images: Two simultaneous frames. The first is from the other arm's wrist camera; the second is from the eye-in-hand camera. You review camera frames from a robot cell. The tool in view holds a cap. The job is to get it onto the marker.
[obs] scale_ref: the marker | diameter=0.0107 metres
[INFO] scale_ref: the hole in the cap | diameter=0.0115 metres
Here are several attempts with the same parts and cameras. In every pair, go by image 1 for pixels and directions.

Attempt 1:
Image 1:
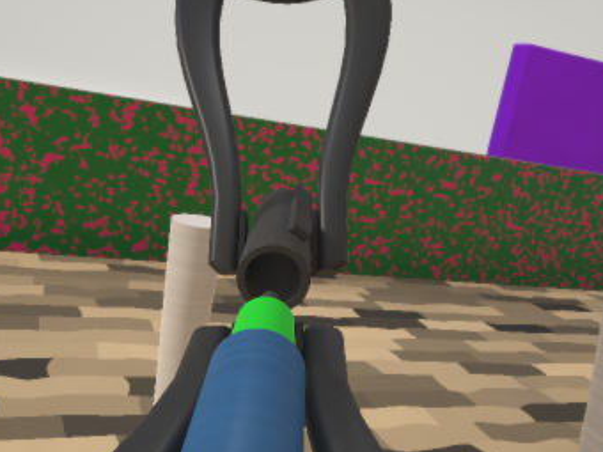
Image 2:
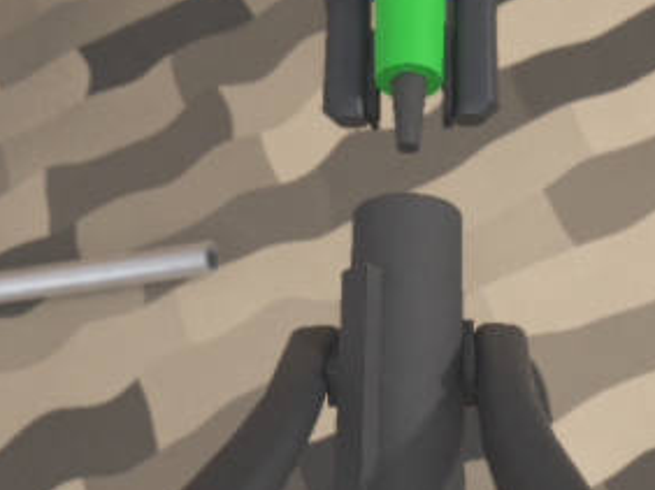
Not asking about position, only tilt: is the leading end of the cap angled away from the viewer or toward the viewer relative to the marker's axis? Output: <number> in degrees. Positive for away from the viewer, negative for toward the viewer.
0
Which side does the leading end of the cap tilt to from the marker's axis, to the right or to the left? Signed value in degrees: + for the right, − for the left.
0
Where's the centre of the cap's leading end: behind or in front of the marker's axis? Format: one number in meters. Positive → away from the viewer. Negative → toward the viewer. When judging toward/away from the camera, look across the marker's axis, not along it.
0.000
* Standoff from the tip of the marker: 0.010 m

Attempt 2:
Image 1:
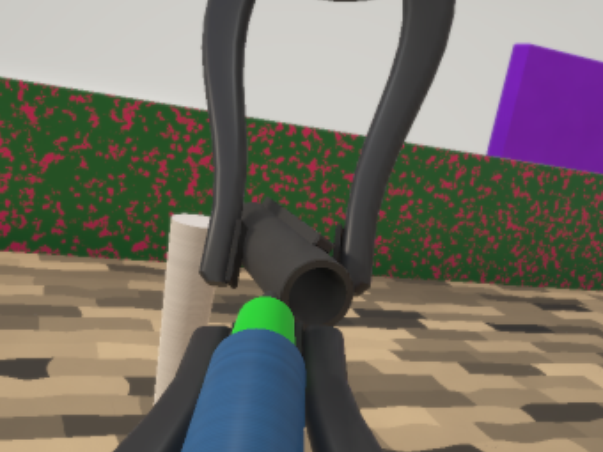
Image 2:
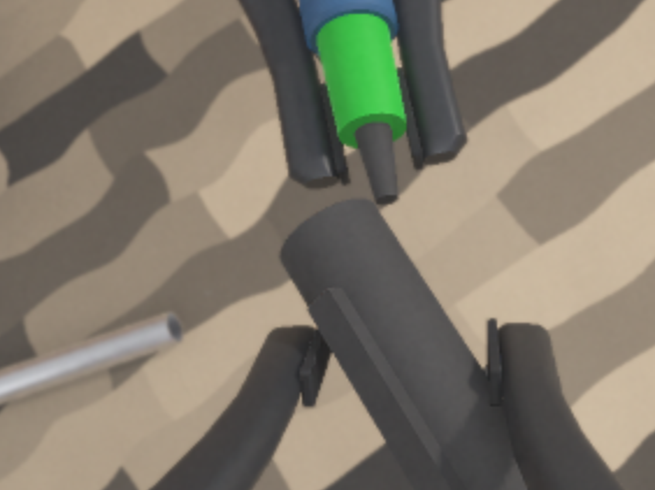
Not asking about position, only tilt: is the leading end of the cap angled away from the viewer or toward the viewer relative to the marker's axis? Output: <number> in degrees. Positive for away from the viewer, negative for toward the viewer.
-2
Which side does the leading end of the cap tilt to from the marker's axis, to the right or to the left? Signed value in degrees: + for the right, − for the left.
20
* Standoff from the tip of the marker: 0.003 m

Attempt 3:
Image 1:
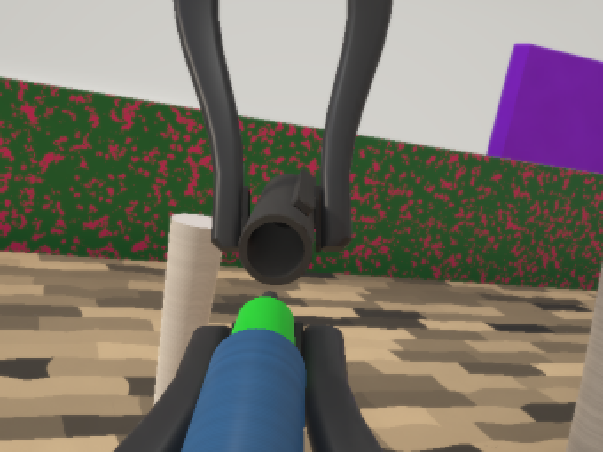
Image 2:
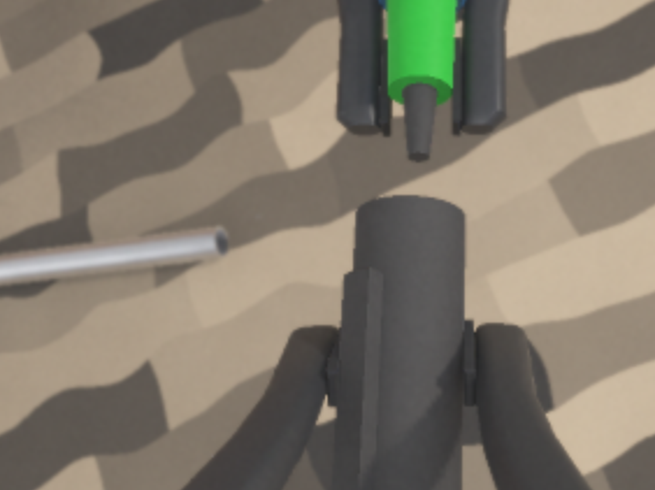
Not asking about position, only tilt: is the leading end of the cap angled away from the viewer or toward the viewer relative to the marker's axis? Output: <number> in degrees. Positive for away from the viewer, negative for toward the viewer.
-2
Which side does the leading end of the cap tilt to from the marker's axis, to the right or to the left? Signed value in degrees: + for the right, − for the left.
-1
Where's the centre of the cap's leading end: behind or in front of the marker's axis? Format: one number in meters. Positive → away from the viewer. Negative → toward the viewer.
-0.006
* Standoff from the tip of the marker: 0.011 m

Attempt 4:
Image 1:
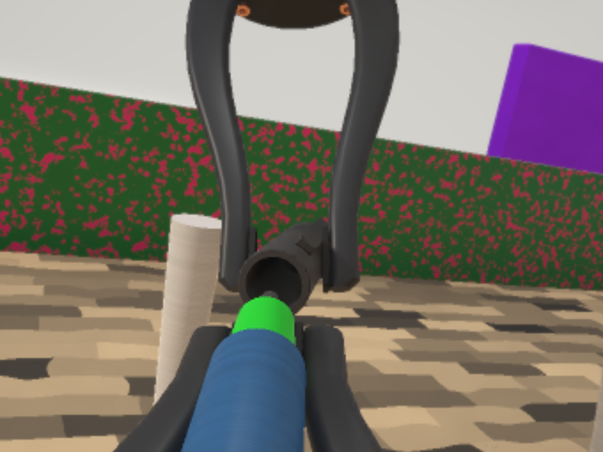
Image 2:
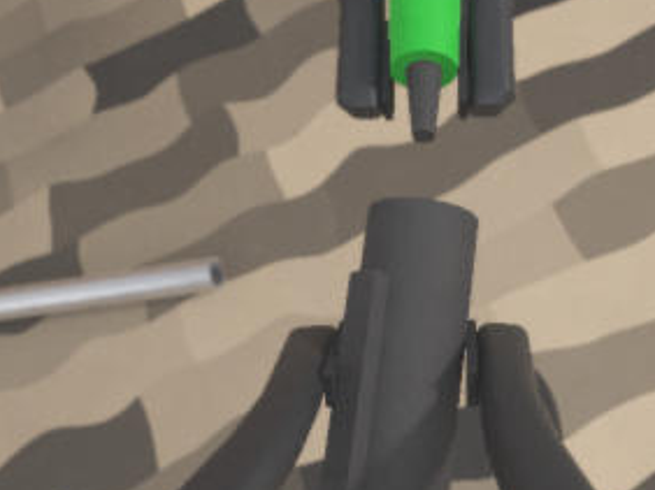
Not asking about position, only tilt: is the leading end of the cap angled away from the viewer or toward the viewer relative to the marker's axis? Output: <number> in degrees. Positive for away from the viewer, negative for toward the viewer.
-8
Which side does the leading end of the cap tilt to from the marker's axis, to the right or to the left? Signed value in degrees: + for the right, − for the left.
-8
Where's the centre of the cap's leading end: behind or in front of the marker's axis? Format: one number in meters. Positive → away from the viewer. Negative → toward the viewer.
0.001
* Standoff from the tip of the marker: 0.011 m
